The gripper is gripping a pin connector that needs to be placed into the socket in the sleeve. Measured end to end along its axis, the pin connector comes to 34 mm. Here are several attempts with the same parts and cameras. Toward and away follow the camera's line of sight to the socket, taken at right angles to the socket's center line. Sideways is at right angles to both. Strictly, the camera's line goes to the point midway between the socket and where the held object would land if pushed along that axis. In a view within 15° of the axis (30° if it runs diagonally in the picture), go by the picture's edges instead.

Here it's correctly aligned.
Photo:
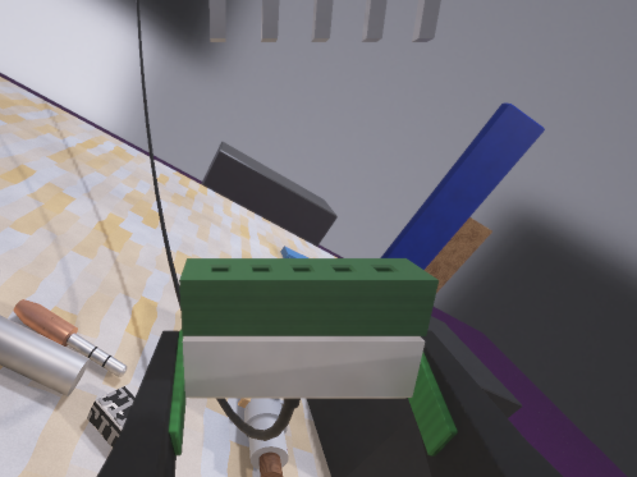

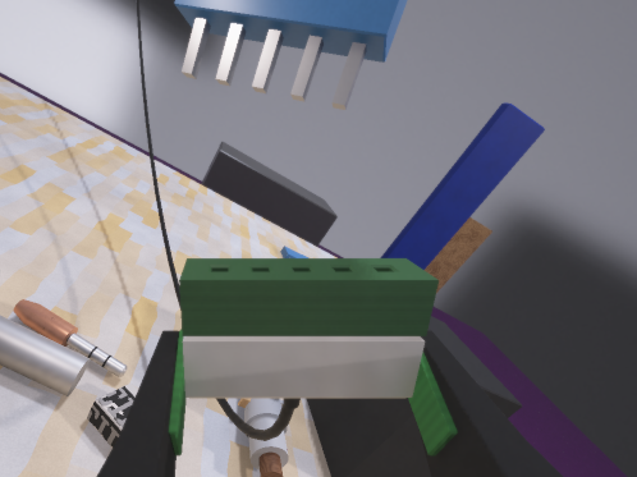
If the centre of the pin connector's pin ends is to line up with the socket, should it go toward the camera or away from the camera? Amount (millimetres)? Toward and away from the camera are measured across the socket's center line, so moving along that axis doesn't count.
toward, 13 mm
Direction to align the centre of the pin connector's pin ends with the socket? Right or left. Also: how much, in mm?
right, 10 mm
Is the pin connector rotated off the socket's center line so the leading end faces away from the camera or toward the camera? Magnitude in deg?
toward, 13°
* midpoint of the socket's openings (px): (302, 268)

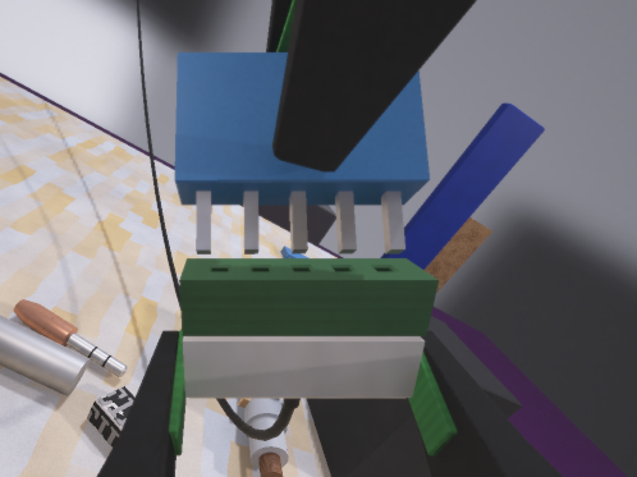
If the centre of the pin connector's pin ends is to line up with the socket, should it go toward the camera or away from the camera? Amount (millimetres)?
away, 9 mm
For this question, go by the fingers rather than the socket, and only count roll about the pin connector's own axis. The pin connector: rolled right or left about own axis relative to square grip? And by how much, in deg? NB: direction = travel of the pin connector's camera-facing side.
0°
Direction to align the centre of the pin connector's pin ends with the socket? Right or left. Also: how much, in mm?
right, 1 mm
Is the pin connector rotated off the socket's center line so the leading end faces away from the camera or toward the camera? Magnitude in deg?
toward, 33°
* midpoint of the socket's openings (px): (302, 268)

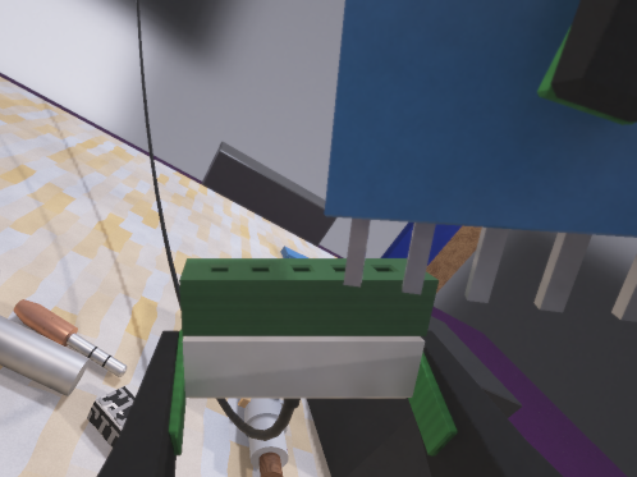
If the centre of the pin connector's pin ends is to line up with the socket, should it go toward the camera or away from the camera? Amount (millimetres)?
away, 15 mm
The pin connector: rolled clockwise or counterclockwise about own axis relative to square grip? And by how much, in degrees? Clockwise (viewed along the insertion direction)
clockwise, 23°
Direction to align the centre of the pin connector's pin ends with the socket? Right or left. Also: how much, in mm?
left, 26 mm
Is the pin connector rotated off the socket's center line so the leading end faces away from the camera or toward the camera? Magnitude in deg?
0°
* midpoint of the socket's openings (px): (302, 268)

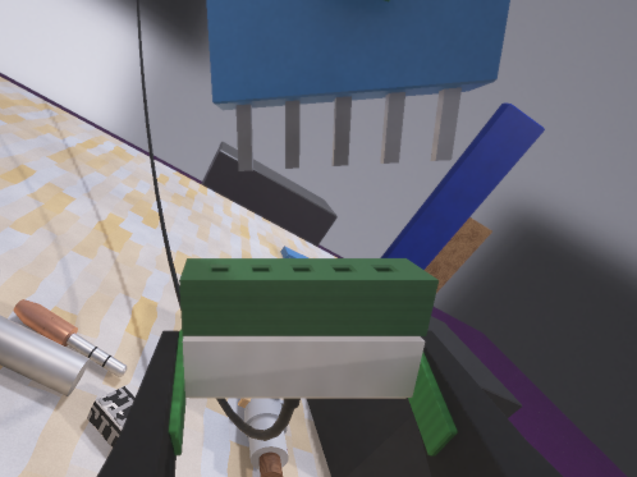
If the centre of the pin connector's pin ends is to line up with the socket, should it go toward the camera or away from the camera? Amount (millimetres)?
away, 1 mm
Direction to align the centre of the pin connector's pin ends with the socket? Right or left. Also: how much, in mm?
left, 5 mm
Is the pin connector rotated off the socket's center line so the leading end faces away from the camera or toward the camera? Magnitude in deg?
toward, 2°
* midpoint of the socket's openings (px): (302, 268)

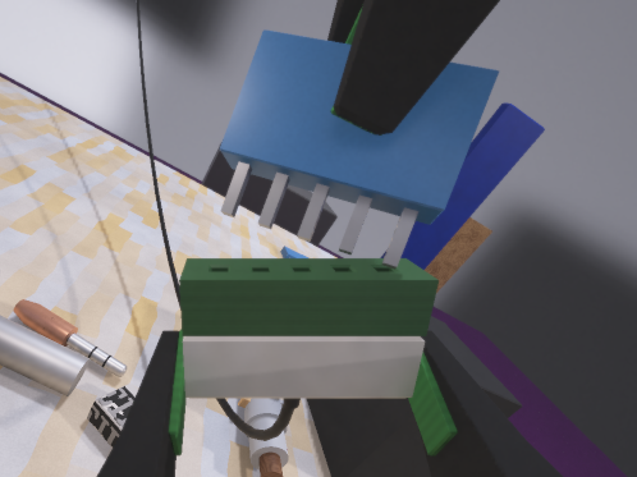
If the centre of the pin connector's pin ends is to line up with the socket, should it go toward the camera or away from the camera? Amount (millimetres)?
0 mm
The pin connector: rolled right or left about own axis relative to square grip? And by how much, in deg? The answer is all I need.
left, 24°
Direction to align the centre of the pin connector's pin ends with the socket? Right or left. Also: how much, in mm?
0 mm
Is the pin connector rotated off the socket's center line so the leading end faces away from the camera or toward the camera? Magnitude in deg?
toward, 24°
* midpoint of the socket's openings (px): (302, 268)

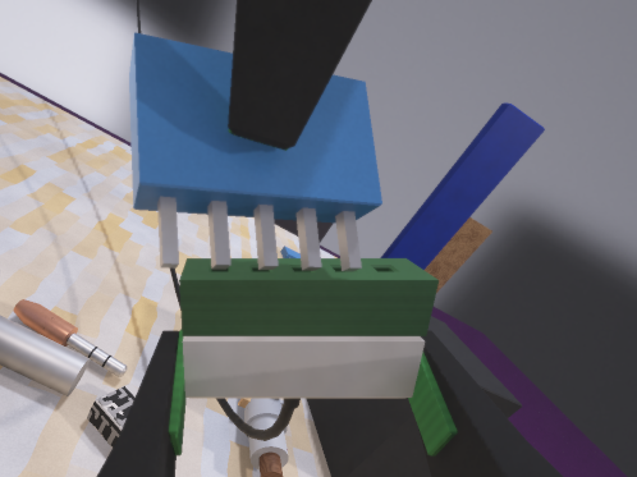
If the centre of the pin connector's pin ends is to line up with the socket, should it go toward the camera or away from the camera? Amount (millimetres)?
away, 13 mm
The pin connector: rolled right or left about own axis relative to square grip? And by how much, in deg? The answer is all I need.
right, 21°
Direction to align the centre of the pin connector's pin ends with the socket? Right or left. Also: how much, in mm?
right, 6 mm
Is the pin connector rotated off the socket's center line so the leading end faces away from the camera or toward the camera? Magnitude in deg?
toward, 32°
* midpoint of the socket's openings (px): (302, 268)

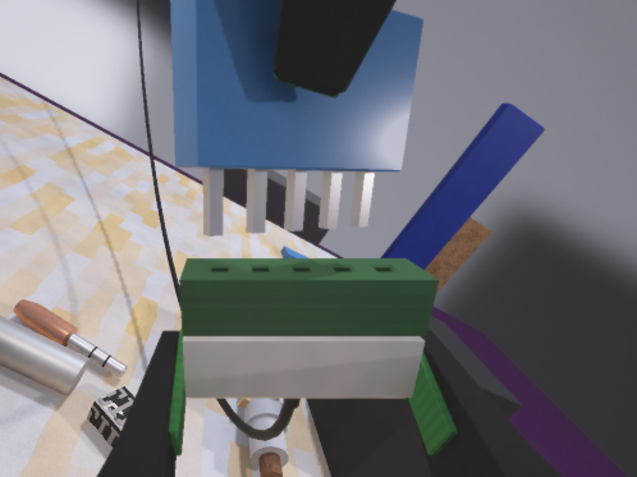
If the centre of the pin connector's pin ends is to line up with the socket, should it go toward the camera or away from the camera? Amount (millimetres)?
away, 3 mm
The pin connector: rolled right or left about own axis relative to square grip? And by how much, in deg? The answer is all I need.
right, 32°
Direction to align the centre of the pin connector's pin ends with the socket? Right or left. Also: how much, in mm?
right, 2 mm
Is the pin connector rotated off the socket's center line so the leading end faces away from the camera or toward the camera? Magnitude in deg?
toward, 5°
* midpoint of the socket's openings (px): (302, 268)
